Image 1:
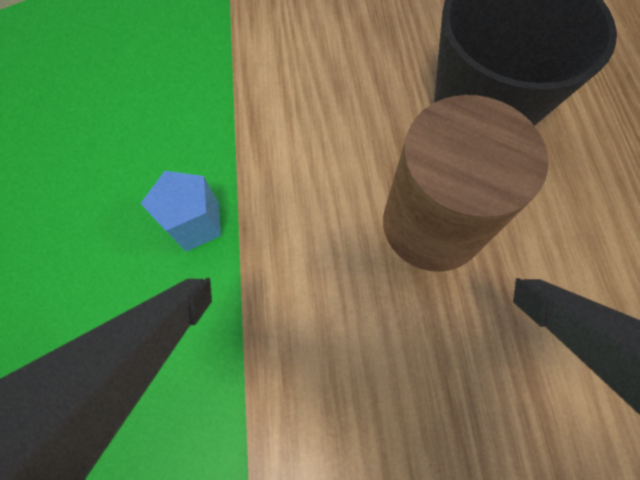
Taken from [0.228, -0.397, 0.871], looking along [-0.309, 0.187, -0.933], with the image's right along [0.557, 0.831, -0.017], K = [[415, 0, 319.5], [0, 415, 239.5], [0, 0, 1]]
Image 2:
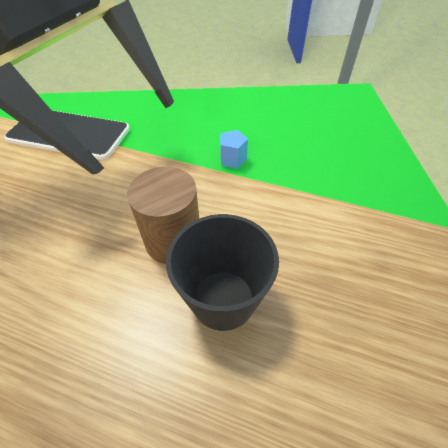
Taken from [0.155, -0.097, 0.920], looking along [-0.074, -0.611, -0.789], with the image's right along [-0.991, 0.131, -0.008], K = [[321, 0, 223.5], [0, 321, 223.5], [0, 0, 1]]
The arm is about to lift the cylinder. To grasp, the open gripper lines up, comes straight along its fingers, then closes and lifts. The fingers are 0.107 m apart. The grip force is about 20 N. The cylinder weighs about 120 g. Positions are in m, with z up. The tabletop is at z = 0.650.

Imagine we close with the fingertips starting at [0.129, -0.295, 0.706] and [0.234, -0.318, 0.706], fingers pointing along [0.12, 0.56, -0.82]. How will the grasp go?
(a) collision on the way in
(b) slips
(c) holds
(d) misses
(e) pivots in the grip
c
